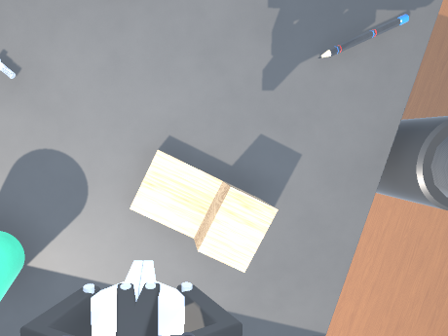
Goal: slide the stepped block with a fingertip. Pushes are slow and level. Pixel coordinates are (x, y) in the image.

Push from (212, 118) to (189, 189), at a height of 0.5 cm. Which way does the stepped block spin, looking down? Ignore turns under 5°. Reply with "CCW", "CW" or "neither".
CCW
